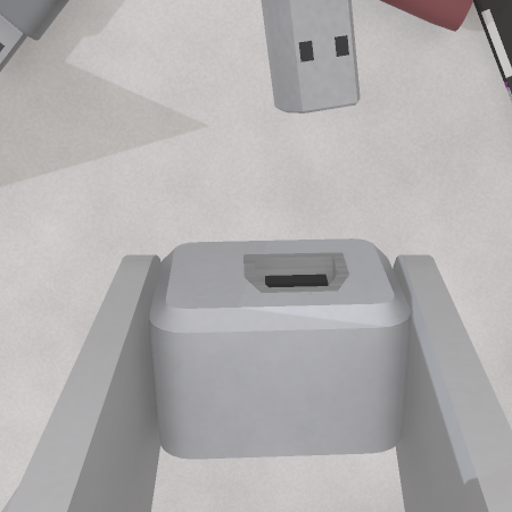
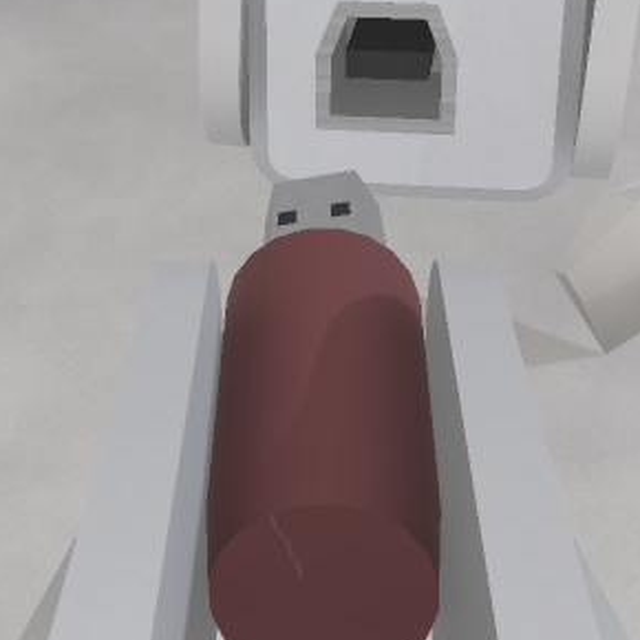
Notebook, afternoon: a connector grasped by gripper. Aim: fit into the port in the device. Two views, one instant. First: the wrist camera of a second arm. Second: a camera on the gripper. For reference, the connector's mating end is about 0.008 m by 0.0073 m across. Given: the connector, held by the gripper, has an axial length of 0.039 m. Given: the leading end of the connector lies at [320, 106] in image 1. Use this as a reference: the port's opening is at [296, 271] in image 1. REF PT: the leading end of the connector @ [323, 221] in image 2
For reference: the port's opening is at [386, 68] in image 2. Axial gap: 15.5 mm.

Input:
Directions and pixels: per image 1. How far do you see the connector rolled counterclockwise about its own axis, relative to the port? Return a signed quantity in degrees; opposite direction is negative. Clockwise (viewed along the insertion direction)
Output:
10

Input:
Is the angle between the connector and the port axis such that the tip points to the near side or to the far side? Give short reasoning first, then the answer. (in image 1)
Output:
Tip at [320, 106]
10 mm back along its center line: [309, 1]
If it were straight, that would be at [322, 1]
The difference has a component of 0.9 px to the far side
At about 1.06 px/mm, that's 0.9 / 1.06 = 0.8 mm
Its tail end leans asin(0.8 / 10) = 5° that way, so its tip points to the near side
Answer: near side

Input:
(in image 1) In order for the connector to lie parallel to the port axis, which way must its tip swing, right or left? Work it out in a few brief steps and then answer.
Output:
Tip at [320, 106]
10 mm back along its center line: [309, 1]
If it were straight, that would be at [322, 1]
The difference has a component of 13.1 px left
At about 10.35 px/mm, that's 13.1 / 10.35 = 1.3 mm
Its tail end leans asin(1.3 / 10) = 7° that way, so its tip points right
Answer: left

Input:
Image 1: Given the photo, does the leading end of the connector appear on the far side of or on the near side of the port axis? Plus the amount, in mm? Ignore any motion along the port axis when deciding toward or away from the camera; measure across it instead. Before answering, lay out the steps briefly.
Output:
Image 1: tip at [320, 106], port at [296, 271]
Image 2: tip at [323, 221], port at [386, 68]
Let g be the gap along the axis, d the offset away from image 1's camera, and s the offset to the right in image 1
s ≈ 2.3 mm
In image 1 it looks 16.8 mm out along the axis: 0.92 g + 0.39 d - 0.01 s = 16.8
In image 2 it looks 11.2 mm out along the axis: 0.3 g + 0.94 d + 0.16 s = 11.2
Solving: g = 15.5 mm, d = 6.6 mm
Answer: far side, 6.6 mm
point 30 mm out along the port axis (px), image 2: [343, 216]
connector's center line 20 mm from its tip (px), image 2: [323, 380]
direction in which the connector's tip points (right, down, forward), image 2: [0.01, -0.55, 0.83]
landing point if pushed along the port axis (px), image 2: [347, 146]
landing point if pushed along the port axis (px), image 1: [318, 248]

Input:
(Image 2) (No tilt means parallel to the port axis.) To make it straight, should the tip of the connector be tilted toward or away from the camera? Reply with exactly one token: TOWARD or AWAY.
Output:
AWAY

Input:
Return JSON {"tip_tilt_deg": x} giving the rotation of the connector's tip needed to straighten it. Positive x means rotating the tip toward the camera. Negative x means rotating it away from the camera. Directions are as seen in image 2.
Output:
{"tip_tilt_deg": -4}
